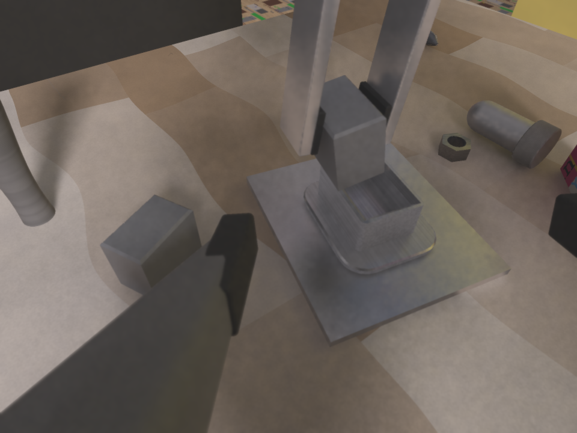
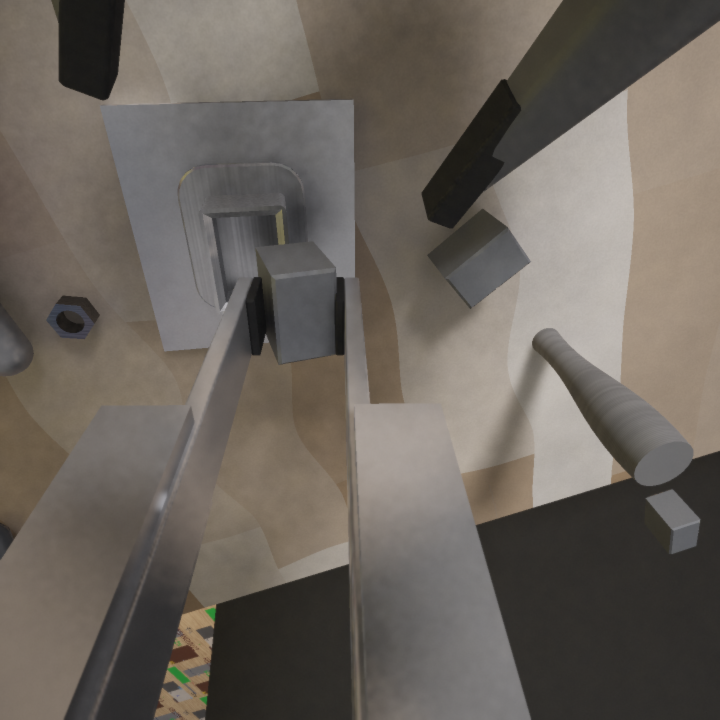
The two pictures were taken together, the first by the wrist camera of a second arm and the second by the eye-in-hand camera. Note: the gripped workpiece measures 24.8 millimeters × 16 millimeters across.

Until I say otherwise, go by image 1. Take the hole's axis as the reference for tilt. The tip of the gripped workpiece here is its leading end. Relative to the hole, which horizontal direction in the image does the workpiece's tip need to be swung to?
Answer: Left
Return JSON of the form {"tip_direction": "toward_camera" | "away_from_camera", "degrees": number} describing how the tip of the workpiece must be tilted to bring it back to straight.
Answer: {"tip_direction": "toward_camera", "degrees": 7.3}
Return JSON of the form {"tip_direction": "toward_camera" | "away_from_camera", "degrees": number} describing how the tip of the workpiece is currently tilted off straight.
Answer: {"tip_direction": "away_from_camera", "degrees": 7.3}
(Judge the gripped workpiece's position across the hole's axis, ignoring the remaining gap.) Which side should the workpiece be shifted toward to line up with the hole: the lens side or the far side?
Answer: the far side
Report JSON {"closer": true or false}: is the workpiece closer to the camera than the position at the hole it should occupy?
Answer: {"closer": true}
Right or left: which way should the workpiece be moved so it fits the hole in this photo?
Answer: right
